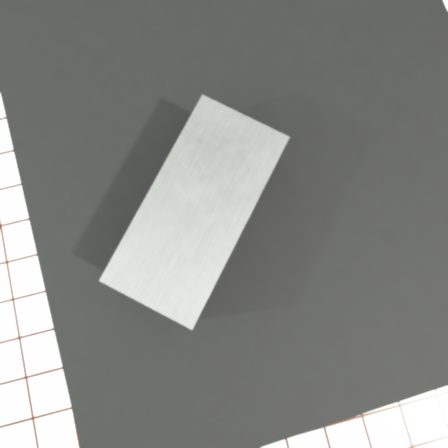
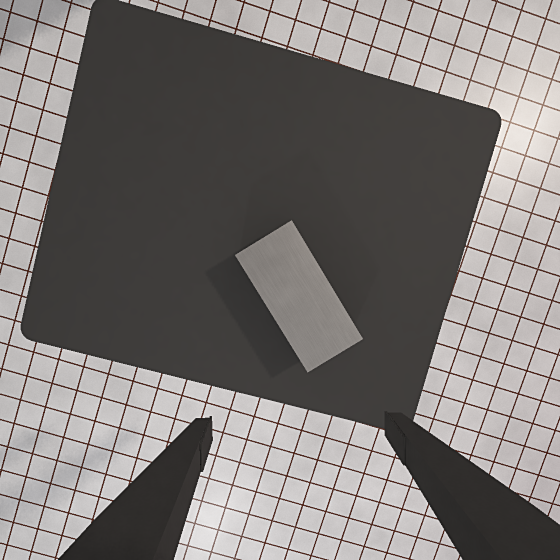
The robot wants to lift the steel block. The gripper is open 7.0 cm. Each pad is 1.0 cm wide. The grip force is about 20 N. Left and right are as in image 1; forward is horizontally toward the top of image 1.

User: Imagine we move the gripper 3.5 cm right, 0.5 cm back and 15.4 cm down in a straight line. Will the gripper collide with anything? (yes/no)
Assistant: no
